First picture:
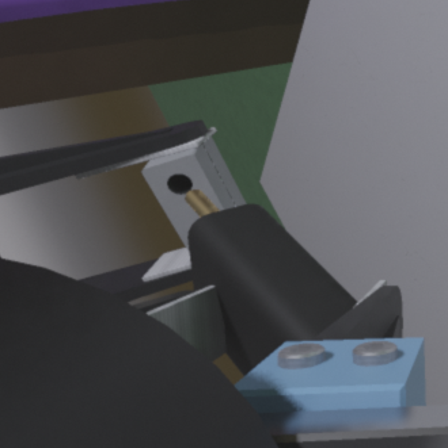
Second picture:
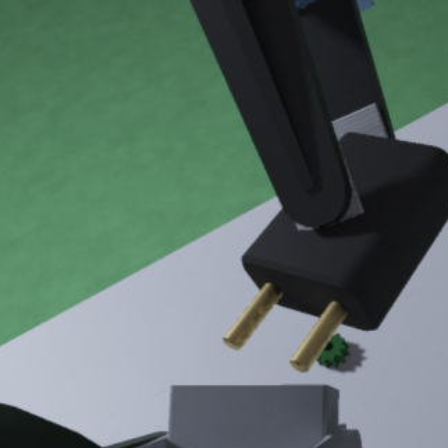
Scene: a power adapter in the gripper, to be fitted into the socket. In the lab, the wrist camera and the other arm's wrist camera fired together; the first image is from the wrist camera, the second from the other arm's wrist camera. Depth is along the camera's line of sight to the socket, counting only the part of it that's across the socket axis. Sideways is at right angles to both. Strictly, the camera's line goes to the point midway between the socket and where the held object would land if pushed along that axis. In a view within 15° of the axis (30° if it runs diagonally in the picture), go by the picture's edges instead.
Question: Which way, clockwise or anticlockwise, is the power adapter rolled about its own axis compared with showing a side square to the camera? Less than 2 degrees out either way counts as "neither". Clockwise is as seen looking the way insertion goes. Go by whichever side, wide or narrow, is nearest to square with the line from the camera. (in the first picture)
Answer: clockwise
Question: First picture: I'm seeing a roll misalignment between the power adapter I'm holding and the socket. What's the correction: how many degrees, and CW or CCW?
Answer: 18° CCW
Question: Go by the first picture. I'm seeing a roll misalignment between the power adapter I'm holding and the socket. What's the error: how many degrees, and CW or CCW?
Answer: 18° CW
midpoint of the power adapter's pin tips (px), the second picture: (263, 356)
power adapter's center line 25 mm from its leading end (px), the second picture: (324, 273)
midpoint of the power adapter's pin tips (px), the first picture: (196, 225)
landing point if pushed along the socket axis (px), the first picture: (199, 217)
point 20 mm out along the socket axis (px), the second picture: (262, 297)
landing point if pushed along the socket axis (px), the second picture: (262, 387)
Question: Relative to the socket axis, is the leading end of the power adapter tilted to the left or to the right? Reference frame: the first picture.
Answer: left
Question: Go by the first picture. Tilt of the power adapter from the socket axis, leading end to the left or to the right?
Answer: left
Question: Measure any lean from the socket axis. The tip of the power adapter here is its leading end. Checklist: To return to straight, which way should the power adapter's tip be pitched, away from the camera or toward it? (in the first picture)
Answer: The tip should be pitched 9° away from the camera.
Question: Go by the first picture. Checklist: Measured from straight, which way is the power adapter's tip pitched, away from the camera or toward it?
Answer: The tip is pitched 9° toward the camera.
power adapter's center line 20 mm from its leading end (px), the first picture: (234, 268)
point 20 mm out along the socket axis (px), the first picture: (189, 241)
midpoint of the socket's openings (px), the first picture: (197, 215)
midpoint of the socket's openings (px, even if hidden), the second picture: (259, 387)
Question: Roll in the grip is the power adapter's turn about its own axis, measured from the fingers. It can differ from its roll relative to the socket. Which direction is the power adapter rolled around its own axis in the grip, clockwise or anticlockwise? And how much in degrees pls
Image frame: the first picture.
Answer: 17 degrees clockwise
